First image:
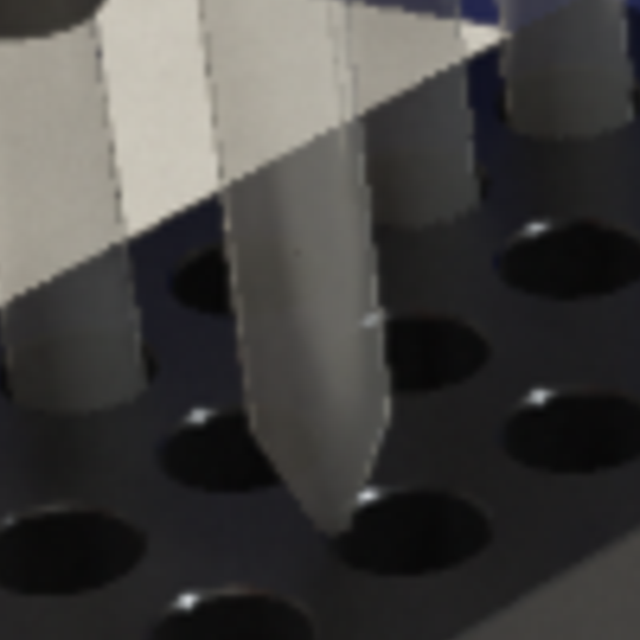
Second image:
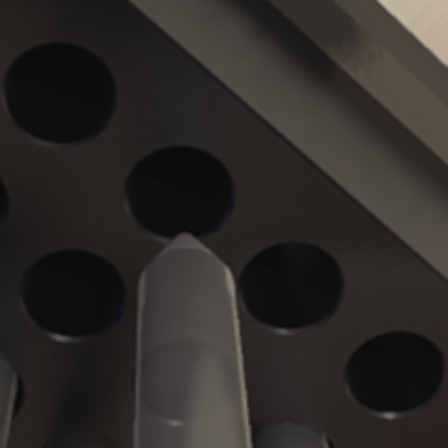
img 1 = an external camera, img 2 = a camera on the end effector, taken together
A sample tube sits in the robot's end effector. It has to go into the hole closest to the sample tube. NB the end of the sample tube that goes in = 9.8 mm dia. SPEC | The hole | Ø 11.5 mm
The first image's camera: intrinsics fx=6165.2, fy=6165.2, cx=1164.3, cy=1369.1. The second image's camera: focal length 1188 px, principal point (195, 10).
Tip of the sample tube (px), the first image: (332, 524)
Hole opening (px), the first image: (409, 529)
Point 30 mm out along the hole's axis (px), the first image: (369, 152)
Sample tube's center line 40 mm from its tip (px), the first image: (273, 11)
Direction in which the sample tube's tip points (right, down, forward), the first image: [0.01, 0.76, 0.64]
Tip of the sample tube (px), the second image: (184, 243)
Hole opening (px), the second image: (179, 195)
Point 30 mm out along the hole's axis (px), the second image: (185, 371)
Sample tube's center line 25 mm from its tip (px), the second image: (190, 392)
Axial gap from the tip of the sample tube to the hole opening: 1 mm
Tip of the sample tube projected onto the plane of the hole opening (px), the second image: (184, 238)
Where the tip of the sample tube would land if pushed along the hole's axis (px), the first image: (333, 536)

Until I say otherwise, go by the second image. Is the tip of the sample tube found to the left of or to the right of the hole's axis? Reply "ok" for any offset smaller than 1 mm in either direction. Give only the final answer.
ok

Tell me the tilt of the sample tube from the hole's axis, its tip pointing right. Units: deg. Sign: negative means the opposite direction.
0.0

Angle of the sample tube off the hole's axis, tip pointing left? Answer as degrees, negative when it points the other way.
0.0

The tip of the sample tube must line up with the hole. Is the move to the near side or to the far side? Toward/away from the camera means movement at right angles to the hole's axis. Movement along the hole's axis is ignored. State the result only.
Near side

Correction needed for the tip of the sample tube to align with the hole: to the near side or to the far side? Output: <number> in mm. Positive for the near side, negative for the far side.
5
